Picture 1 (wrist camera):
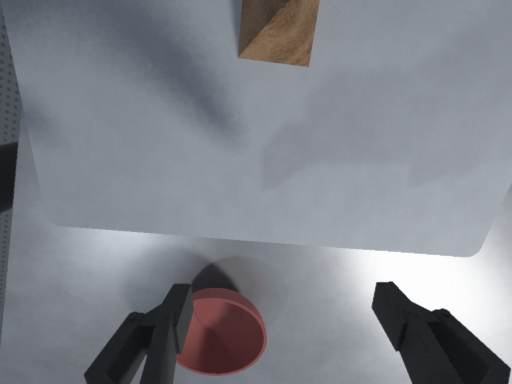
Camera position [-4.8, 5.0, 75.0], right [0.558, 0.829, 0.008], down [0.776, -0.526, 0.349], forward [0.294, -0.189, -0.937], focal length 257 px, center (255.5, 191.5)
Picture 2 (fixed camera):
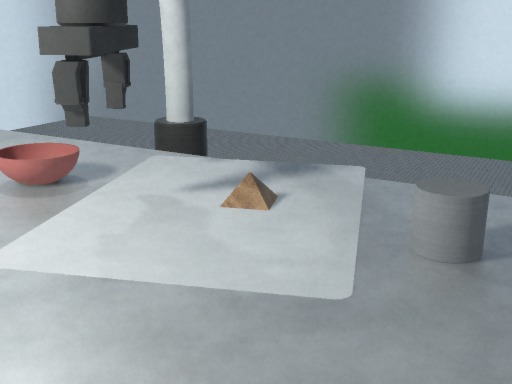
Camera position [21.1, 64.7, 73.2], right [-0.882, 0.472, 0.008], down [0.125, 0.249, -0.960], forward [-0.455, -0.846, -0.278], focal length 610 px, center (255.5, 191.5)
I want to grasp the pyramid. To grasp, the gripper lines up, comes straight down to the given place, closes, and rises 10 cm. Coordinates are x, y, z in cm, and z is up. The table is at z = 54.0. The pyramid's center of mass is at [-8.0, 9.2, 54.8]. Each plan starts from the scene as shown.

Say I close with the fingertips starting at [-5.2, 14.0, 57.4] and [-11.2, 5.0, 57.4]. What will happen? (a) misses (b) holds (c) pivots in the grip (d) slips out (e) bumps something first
a

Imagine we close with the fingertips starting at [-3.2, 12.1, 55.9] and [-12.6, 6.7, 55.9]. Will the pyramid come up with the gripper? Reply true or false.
false
